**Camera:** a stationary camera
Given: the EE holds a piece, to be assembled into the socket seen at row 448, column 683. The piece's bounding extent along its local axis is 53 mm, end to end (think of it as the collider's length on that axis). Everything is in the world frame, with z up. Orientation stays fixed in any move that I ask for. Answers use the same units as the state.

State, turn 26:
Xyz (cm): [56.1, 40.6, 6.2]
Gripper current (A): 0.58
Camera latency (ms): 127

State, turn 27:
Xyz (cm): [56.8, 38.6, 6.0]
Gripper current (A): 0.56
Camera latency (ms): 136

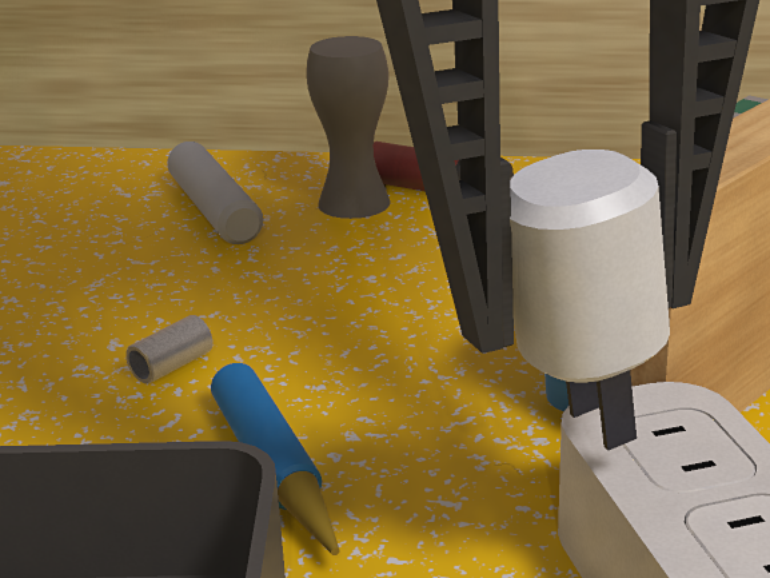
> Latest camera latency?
136 ms

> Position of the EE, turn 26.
[56.1, 40.6, 6.2]

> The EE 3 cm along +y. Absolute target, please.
[56.8, 41.6, 6.0]

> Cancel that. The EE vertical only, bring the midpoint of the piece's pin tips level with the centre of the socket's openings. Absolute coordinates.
[56.8, 38.6, 5.2]
